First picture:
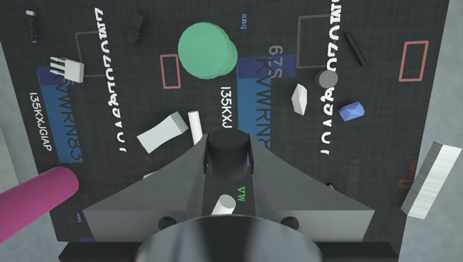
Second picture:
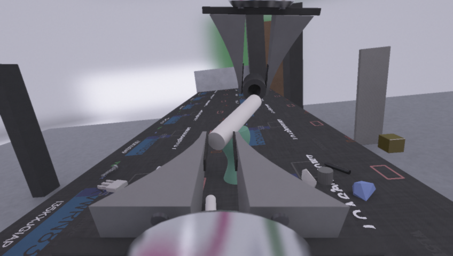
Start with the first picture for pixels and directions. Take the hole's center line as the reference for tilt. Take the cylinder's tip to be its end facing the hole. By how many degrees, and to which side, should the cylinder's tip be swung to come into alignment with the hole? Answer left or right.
21 degrees, left
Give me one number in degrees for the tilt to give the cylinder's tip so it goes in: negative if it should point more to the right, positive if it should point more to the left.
+21°
